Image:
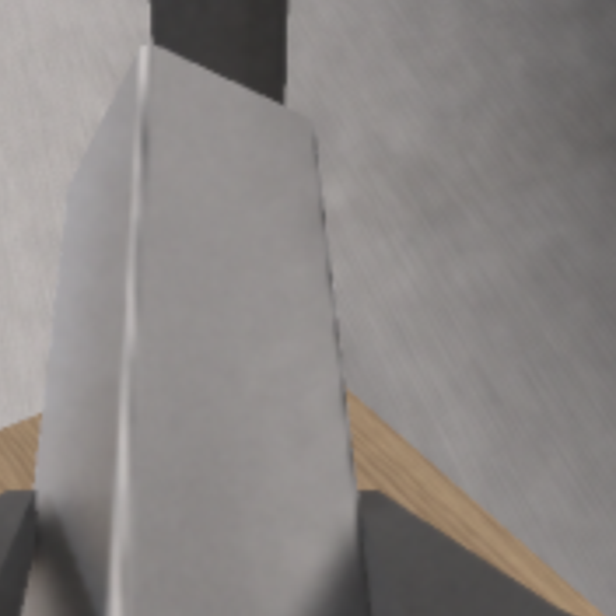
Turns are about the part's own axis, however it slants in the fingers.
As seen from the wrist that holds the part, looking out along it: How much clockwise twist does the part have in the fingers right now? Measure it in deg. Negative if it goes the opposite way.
27
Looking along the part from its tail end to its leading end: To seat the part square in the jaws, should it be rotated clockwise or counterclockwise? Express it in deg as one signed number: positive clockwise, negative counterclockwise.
-27
